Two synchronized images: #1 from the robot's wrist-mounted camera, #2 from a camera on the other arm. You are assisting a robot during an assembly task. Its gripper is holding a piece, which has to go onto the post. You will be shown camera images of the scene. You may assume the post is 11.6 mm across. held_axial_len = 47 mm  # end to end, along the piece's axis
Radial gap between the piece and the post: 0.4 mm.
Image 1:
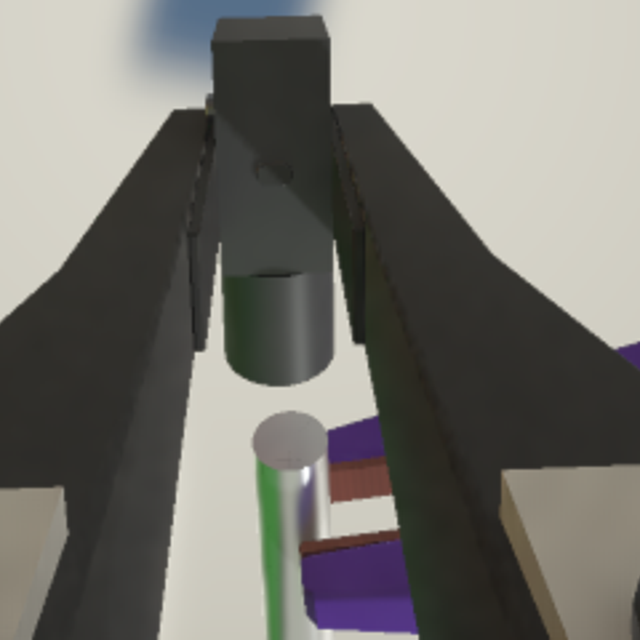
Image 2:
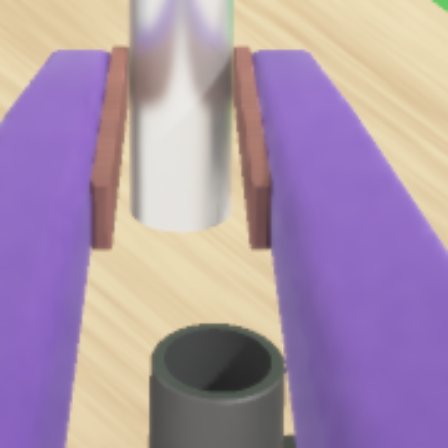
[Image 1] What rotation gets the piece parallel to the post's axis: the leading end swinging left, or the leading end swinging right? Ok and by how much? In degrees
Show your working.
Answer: Leading end at x=279, y=349
30 mm back along its center line: x=273, y=149
If it were straight, that would be at x=269, y=152
The difference has a component of 4.7 px right
At about 7.51 px/mm, that's 4.7 / 7.51 = 0.6 mm
Its rear end leans asin(0.6 / 30) = 1° that way, so its leading end points left
So: Right, 1 degree
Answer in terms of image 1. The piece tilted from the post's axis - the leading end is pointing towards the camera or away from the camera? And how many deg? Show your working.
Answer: Leading end at x=279, y=349
30 mm back along its center line: x=273, y=149
If it were straight, that would be at x=269, y=152
The difference has a component of 2.3 px away from the camera
At about 3.04 px/mm, that's 2.3 / 3.04 = 0.8 mm
Its rear end leans asin(0.8 / 30) = 2° that way, so its leading end points towards the camera
So: Towards, 2 degrees
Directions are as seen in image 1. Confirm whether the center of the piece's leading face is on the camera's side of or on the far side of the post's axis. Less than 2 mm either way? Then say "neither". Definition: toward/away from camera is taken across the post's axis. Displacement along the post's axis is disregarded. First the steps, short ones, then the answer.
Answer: Image 1: leading end at x=279, y=349, post at x=289, y=439
Image 2: leading end at x=217, y=359, post at x=181, y=206
Let g be the gap along the axis, d the offset away from image 1's camera, and s the offset to the right in image 1
s ≈ -0.8 mm
In image 1 it looks 11.0 mm out along the axis: 0.73 g + 0.68 d = 11.0
In image 2 it looks 4.2 mm across the axis (right is positive): -1.0 d + 0.01 s = 4.2
Solving: g = 19.0 mm, d = -4.2 mm
So: Camera's side
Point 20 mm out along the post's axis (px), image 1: x=284, y=324
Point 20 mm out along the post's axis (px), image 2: x=181, y=371
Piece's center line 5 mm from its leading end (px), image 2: x=216, y=399
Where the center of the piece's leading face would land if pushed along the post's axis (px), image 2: x=218, y=203
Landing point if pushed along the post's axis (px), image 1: x=285, y=462
